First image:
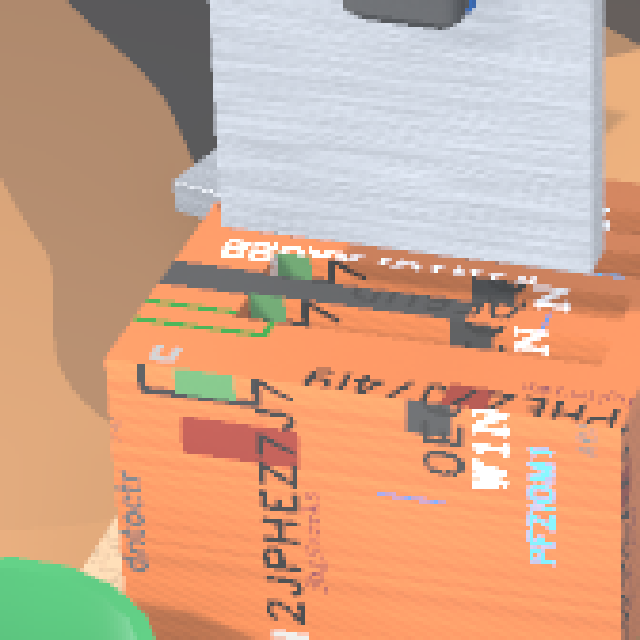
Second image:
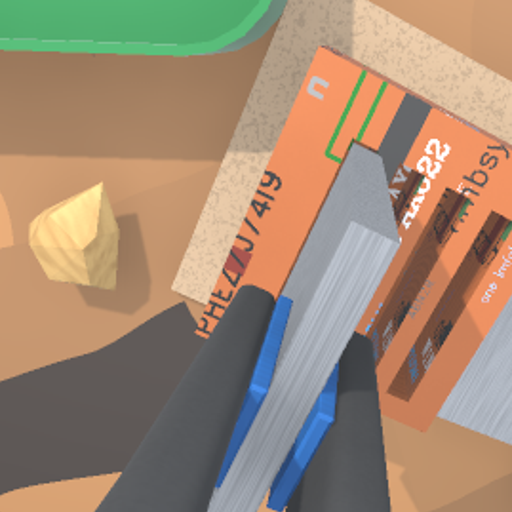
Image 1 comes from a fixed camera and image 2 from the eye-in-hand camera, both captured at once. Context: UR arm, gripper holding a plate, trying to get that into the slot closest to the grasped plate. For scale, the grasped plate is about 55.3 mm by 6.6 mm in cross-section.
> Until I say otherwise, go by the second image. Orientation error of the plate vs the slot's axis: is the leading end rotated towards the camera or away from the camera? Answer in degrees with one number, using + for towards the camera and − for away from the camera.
0
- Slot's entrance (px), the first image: (422, 328)
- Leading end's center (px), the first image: (411, 240)
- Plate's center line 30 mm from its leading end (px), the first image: (406, 55)
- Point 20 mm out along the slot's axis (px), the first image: (418, 211)
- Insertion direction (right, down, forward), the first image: [-0.01, 0.89, 0.46]
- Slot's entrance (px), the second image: (315, 249)
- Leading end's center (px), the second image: (312, 262)
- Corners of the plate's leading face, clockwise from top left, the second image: (353, 142), (381, 156), (276, 367), (251, 356)
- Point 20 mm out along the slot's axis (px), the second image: (309, 274)
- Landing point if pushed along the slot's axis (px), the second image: (316, 244)
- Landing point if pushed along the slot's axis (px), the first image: (414, 328)
